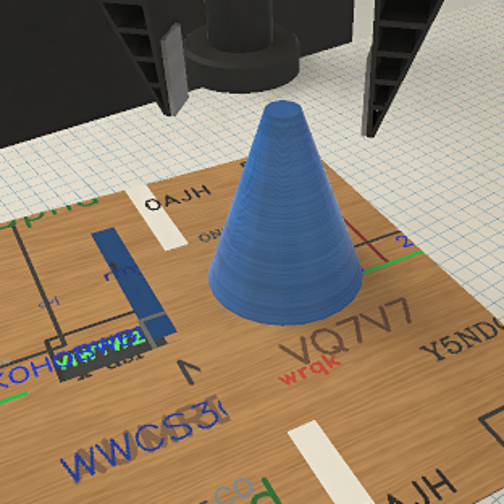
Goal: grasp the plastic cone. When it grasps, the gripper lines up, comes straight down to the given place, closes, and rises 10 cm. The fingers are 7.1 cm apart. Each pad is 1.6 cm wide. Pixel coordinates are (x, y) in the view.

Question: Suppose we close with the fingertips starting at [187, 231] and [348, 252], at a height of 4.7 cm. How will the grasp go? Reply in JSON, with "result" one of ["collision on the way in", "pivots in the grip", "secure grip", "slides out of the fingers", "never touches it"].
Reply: {"result": "never touches it"}
